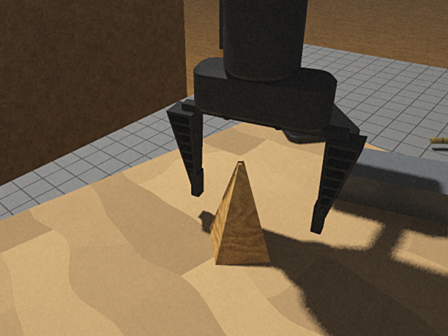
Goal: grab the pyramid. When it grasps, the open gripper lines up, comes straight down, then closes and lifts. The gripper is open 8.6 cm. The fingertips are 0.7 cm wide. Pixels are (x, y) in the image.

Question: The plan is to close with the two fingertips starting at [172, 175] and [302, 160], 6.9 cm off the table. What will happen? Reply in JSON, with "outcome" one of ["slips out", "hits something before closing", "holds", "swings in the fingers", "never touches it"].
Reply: {"outcome": "holds"}
